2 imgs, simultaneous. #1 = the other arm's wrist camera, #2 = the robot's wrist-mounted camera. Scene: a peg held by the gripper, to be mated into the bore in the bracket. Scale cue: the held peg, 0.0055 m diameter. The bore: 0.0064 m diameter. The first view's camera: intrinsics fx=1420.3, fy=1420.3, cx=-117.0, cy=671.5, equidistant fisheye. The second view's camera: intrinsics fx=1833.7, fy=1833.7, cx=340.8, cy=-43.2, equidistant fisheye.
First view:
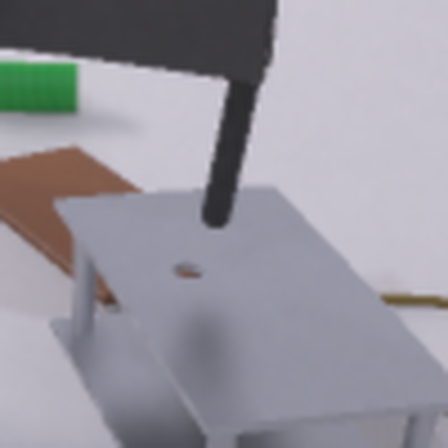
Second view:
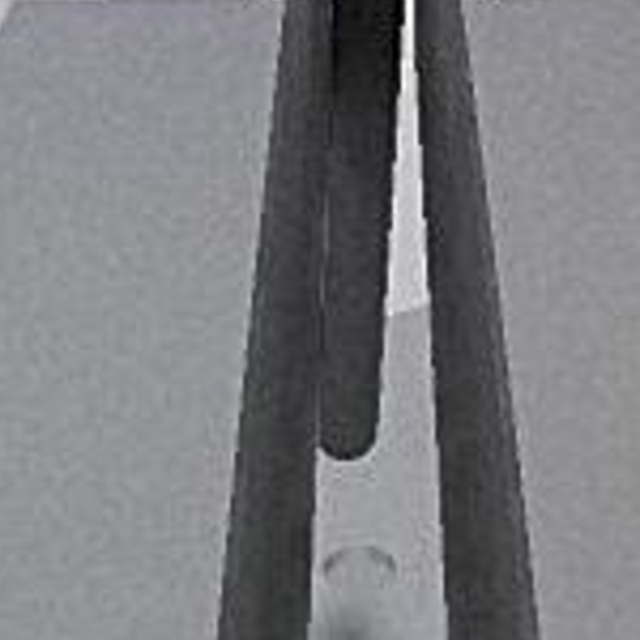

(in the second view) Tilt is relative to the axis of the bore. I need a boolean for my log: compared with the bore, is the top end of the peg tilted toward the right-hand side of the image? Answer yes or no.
yes

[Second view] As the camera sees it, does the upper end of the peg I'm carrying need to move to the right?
No

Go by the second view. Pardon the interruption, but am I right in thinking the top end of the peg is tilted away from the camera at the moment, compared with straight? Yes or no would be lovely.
Yes

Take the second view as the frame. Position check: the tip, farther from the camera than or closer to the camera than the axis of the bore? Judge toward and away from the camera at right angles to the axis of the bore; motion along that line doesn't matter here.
Farther

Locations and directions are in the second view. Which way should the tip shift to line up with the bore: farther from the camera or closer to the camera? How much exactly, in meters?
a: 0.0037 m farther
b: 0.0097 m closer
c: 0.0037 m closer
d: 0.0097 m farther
c

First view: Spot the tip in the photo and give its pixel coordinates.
(213, 226)

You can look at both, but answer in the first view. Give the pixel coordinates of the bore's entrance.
(188, 270)

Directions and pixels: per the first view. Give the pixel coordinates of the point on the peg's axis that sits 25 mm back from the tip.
(239, 107)

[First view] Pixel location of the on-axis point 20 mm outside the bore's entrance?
(197, 173)

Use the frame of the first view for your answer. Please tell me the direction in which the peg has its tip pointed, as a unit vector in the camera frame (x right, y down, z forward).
[-0.05, 0.65, 0.76]

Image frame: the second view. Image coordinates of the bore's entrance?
(359, 568)

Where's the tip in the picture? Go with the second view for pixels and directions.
(343, 456)

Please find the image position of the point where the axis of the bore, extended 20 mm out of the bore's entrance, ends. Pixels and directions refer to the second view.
(357, 375)

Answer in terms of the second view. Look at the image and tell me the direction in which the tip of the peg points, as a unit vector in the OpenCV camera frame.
[-0.05, 0.97, 0.26]

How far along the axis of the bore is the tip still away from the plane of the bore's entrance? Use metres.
0.0093 m

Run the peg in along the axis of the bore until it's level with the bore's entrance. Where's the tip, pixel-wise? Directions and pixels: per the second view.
(345, 541)

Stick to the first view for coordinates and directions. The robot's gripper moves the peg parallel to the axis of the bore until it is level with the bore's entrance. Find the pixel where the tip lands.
(208, 271)

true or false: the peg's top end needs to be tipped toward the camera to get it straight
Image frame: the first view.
false

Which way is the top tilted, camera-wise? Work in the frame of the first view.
Toward the camera.
